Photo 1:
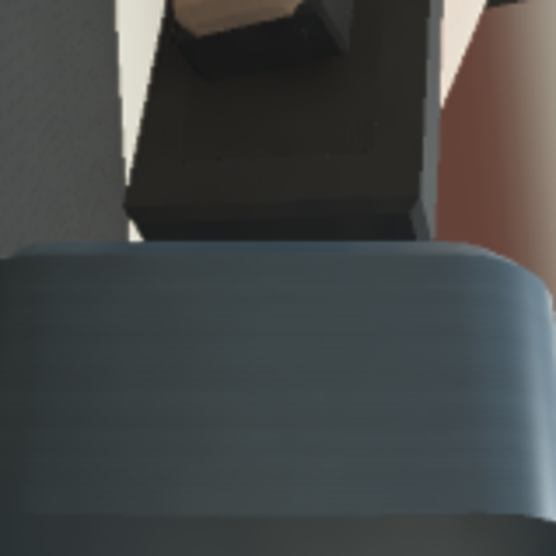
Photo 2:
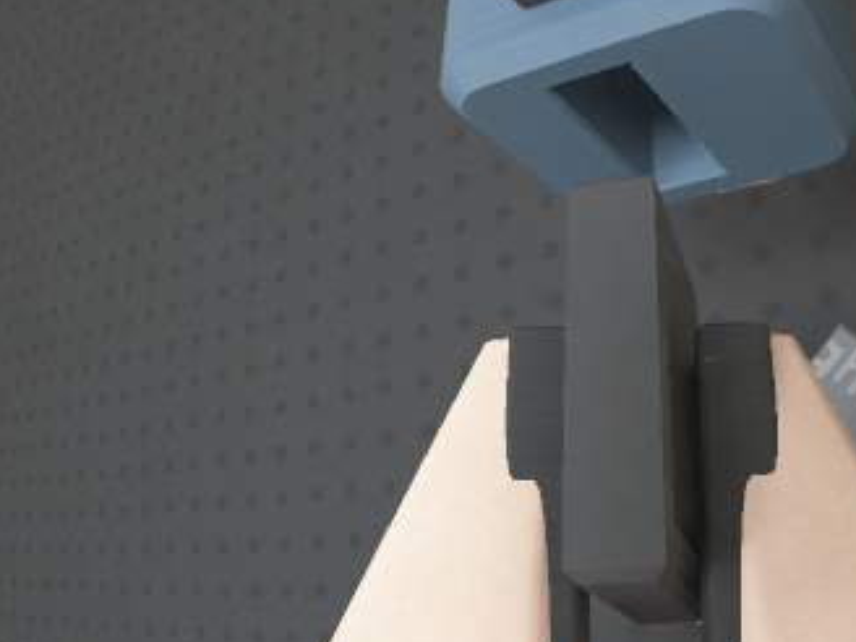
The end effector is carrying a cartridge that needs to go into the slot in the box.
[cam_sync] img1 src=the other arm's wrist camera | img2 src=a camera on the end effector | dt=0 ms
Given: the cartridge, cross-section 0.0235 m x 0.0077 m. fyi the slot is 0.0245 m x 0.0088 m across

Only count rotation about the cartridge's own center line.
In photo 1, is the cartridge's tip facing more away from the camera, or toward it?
Toward
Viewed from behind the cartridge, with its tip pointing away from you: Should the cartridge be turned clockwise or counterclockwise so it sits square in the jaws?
Clockwise
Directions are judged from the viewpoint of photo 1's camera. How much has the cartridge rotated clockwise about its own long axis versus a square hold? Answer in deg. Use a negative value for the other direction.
+12
